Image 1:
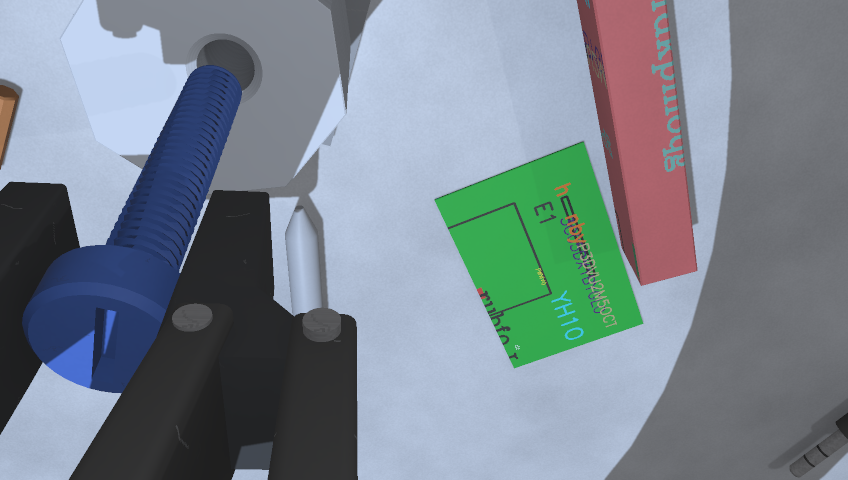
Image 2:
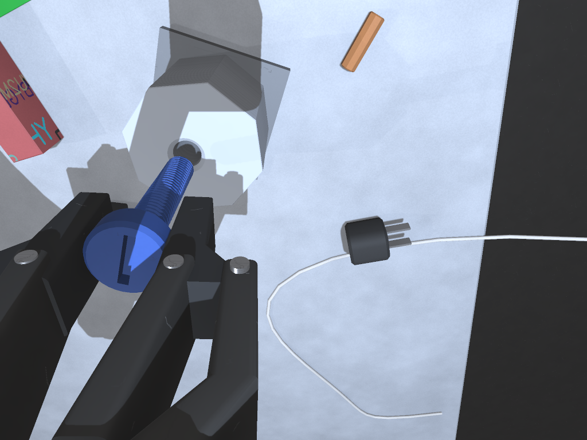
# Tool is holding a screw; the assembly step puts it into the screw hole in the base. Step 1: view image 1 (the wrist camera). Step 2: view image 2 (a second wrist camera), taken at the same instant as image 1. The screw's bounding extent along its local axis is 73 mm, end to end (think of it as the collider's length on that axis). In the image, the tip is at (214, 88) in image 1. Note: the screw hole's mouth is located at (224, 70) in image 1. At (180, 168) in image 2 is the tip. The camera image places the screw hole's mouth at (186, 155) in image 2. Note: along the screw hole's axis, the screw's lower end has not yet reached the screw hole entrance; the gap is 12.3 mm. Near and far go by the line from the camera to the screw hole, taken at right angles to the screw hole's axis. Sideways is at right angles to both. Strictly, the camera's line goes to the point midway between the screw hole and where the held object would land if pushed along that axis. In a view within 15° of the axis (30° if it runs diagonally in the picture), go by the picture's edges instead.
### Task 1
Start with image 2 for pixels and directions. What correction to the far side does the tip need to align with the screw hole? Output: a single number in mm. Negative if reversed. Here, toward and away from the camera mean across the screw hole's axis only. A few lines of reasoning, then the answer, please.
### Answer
Image 2: tip at (180, 168), screw hole at (186, 155)
Image 1: tip at (214, 88), screw hole at (224, 70)
Let g be the gap along the axis, d the offset away from image 2's camera, and s the offset to the right in image 2
s ≈ 0.2 mm
In image 2 it looks 6.3 mm out along the axis: 0.48 g + 0.88 d = 6.3
In image 1 it looks 4.4 mm out along the axis: 0.38 g - 0.92 d - 0.04 s = 4.4
Solving: g = 12.5 mm, d = 0.4 mm
Final answer: -0.4
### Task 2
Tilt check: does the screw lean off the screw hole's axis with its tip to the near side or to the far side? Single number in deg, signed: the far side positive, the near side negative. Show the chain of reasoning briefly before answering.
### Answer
Tip at (180, 168)
50 mm back along its center line: (149, 221)
If it were straight, that would be at (143, 238)
The difference has a component of 17.0 px to the near side
At about 2.39 px/mm, that's 17.0 / 2.39 = 7.1 mm
Its rear end leans asin(7.1 / 50) = 8° that way, so its tip points to the far side
Final answer: 8
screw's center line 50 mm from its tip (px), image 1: (150, 239)
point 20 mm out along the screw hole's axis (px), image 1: (208, 104)
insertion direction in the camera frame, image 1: [-0.06, -0.54, 0.84]
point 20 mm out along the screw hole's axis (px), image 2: (175, 176)
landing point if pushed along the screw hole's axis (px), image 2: (186, 156)
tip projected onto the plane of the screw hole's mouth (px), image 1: (224, 68)
